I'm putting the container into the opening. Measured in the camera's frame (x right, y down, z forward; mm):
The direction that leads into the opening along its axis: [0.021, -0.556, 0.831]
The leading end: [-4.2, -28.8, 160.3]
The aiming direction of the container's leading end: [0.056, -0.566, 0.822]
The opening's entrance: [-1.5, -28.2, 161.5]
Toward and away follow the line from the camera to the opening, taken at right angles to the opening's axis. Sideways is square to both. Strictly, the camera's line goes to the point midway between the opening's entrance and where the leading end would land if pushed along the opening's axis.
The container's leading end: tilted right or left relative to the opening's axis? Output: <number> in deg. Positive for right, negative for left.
2
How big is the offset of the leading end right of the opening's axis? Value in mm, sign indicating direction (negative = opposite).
-2.8
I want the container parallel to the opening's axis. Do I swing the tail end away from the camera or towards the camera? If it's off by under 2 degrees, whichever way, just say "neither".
neither
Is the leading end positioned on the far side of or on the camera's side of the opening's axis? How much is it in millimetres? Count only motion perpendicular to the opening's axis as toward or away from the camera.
0.9 mm to the camera's side
